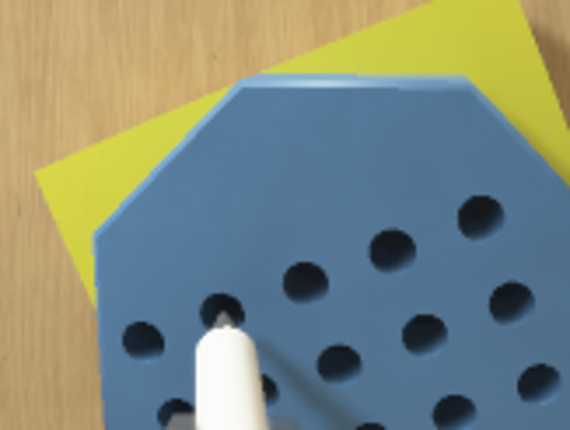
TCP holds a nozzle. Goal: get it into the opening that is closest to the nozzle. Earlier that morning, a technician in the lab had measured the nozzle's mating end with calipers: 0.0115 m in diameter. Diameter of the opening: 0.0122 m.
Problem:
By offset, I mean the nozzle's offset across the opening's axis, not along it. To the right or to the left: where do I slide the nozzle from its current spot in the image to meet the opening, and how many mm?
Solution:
To the left, 1.8 mm

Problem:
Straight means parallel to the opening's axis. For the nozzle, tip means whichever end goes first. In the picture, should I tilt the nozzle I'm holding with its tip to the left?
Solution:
No

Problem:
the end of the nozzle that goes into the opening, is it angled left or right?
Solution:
left

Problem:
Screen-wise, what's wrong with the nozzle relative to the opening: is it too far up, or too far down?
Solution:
It's too far up on the screen.

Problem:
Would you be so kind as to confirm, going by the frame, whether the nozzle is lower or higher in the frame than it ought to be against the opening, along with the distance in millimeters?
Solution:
Higher, 1.9 mm

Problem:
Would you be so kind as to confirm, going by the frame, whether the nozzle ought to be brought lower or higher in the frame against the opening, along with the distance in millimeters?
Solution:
Lower, 1.9 mm
